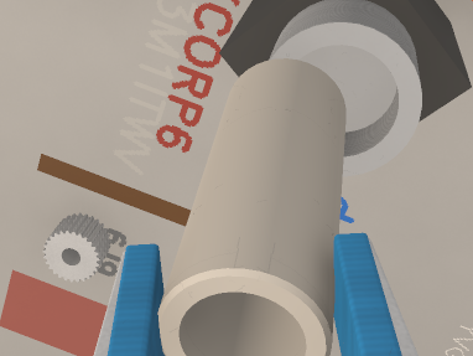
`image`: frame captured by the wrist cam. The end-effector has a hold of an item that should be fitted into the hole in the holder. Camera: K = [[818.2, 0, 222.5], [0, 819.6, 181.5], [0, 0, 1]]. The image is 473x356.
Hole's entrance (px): (338, 102)
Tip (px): (285, 113)
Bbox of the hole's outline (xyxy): [280, 44, 398, 156]
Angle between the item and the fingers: 9.9°
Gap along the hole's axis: 1.08 cm
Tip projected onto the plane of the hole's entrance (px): (290, 99)
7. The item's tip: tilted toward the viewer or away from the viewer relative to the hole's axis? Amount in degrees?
Toward, 8.0°
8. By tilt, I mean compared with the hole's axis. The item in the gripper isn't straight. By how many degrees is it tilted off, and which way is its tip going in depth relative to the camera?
8.0°, tip toward the camera
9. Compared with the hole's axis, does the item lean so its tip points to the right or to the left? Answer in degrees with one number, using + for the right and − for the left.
-2.0
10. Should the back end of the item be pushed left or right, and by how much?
Left, 2.0°
